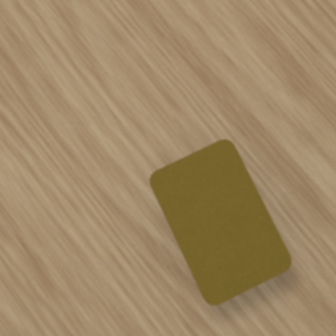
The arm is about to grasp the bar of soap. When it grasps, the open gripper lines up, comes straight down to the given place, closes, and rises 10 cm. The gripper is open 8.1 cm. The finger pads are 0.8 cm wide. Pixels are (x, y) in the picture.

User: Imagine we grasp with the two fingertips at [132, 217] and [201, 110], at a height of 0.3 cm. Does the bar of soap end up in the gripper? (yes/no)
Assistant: no
